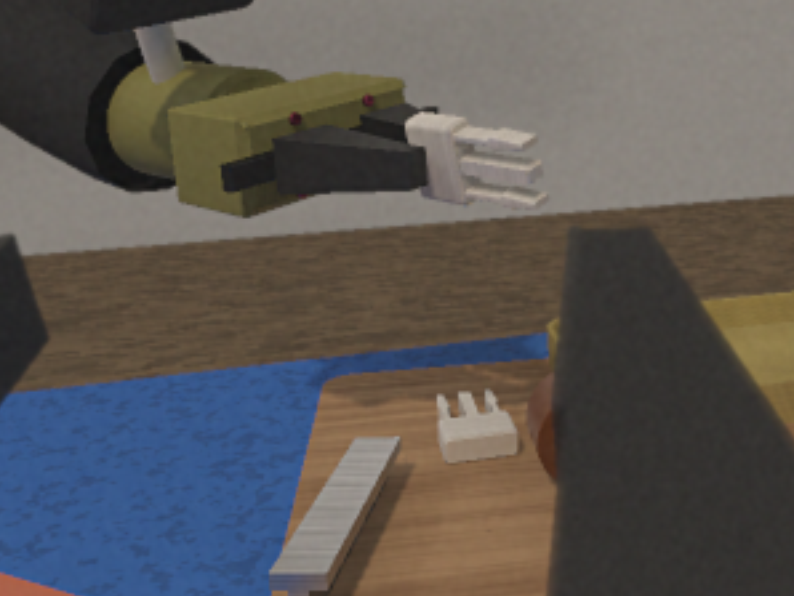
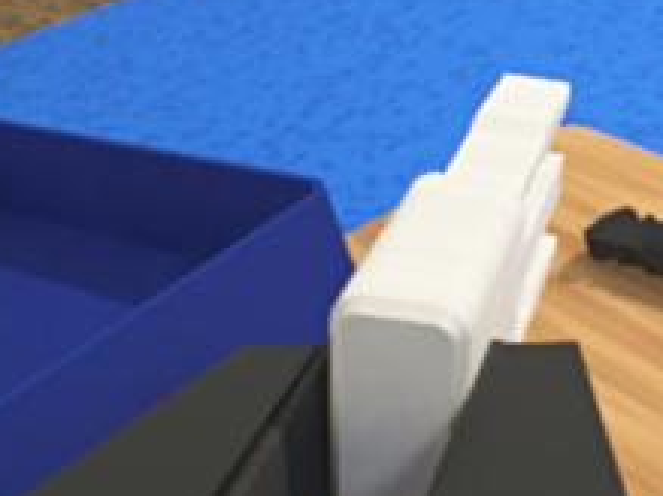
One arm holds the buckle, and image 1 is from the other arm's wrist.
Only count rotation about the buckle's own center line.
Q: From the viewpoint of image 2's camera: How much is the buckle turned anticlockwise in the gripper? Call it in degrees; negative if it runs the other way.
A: -11

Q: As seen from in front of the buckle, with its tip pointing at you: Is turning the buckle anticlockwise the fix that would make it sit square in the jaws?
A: no
